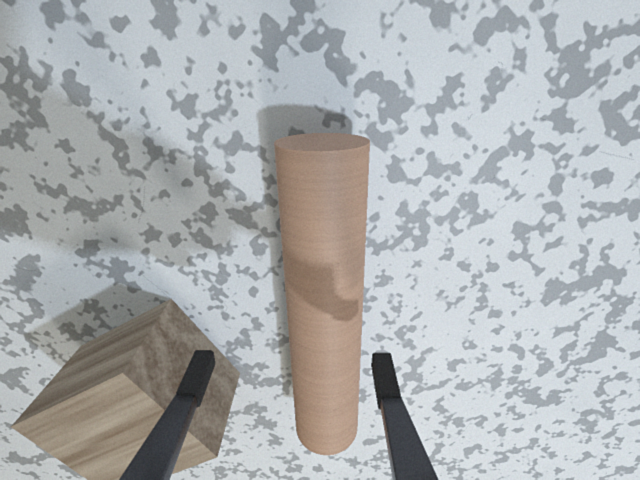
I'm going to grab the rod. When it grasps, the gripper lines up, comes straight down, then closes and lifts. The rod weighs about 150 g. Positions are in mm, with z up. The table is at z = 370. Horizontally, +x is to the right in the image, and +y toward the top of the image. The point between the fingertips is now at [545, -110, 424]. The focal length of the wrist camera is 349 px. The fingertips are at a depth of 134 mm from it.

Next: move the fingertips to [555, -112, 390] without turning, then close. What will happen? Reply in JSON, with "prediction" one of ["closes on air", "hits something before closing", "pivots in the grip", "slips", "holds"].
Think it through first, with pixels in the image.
Open fingertips: [257, 306] and [384, 308]
Their height above the table: 20 mm
Way in: clear.
The fingers overlap it by 16 mm from their tips.
Width at the pads: 36 mm
Once gripped, the pads press on it about 5° from head-on.
Weight: about 150 g
Center of mass: [324, 313], 5 mm horizontally from the middle of where it's gripped
The pads can hold that.
Answer: {"prediction": "holds"}

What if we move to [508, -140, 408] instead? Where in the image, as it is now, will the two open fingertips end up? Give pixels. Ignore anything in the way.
[154, 377] and [283, 379]

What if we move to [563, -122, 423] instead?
[265, 377] and [415, 379]

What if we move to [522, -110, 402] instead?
[178, 318] and [313, 320]

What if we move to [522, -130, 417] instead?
[172, 379] and [313, 381]

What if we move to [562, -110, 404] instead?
[266, 321] and [403, 323]

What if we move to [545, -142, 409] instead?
[233, 382] and [362, 384]
